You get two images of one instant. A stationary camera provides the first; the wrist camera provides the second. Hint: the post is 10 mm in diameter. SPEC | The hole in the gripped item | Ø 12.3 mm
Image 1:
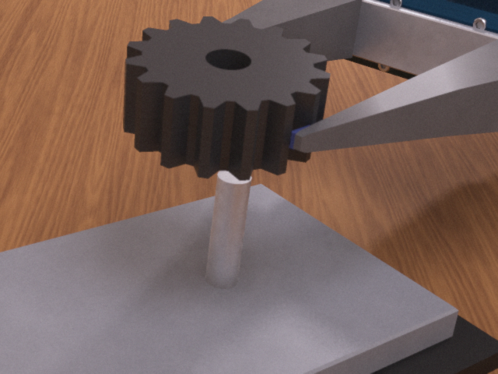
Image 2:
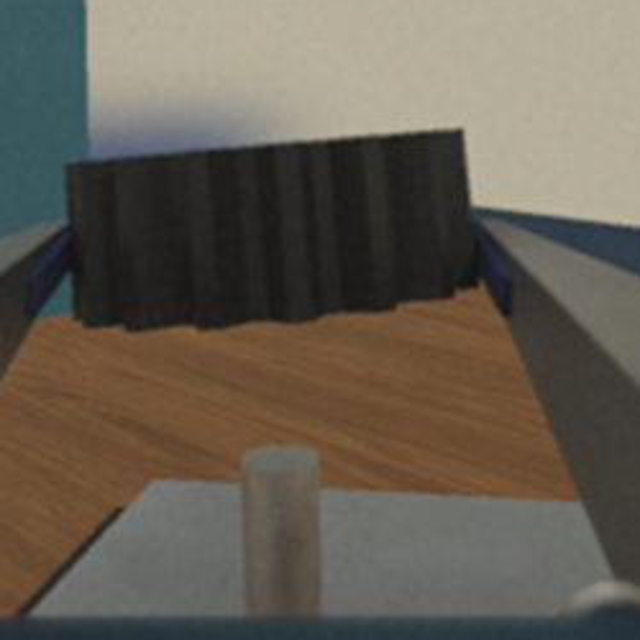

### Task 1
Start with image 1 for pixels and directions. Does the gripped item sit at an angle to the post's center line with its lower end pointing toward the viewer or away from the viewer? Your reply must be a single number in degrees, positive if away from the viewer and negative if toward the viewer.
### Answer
7

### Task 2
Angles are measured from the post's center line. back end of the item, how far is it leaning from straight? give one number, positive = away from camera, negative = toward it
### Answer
-7°

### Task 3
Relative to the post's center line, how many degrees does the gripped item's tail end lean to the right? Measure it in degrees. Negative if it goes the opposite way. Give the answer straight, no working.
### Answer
-1

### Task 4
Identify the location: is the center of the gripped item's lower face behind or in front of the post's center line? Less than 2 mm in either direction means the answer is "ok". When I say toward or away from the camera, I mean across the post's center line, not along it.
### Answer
in front

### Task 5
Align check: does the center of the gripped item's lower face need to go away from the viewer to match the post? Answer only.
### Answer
yes

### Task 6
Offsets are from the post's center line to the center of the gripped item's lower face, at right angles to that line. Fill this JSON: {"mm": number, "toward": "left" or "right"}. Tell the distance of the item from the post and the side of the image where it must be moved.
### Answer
{"mm": 5.3, "toward": "right"}

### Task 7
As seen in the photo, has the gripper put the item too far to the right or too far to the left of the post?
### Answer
It has put it too far to the left.
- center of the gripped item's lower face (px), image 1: x=221, y=126
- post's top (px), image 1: x=234, y=176
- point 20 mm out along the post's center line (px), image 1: x=242, y=112
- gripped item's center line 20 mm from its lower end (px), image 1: x=228, y=61
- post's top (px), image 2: x=279, y=458
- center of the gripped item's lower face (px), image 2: x=278, y=299
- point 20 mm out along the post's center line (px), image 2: x=275, y=299
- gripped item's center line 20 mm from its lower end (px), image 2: x=266, y=150
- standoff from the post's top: 18.1 mm
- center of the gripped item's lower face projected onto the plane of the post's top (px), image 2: x=282, y=435
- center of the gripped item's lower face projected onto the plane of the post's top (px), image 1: x=215, y=184
